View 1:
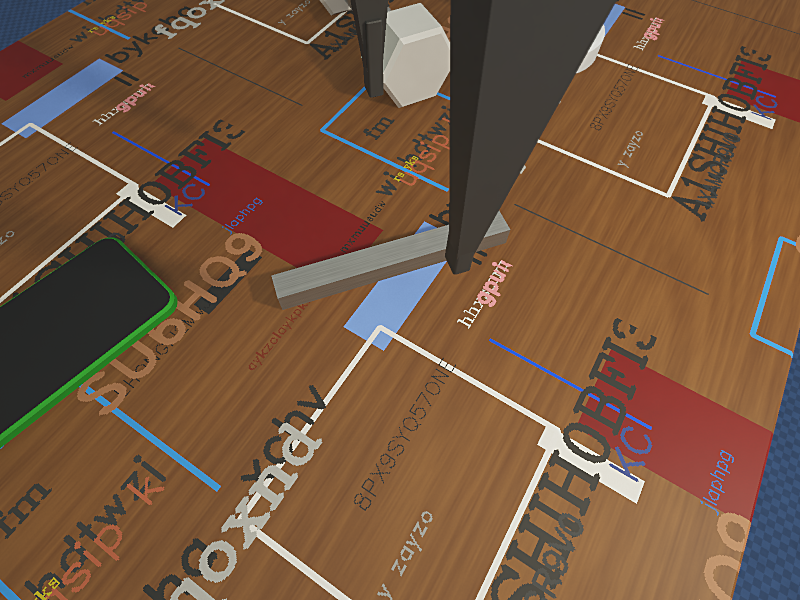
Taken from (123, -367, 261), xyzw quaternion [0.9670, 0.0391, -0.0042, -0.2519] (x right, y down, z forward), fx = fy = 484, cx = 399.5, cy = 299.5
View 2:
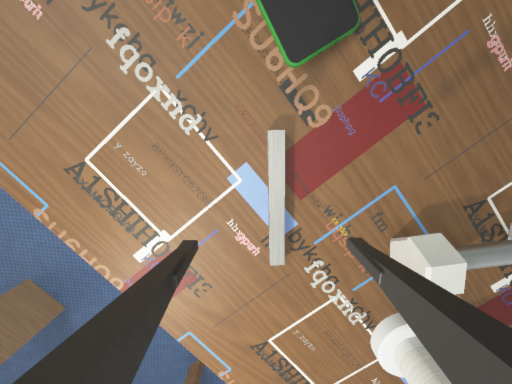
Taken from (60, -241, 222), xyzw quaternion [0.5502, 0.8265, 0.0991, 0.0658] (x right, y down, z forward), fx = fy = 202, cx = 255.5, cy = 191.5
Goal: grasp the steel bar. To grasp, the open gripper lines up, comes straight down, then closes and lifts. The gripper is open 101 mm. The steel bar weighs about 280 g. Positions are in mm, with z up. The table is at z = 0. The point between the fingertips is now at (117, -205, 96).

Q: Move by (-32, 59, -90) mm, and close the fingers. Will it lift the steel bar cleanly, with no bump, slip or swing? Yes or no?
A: No

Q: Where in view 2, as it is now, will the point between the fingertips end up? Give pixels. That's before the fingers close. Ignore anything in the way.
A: (326, 198)

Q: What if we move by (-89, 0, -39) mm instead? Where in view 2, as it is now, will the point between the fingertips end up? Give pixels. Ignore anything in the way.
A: (314, 123)

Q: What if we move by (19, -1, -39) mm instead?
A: (259, 239)
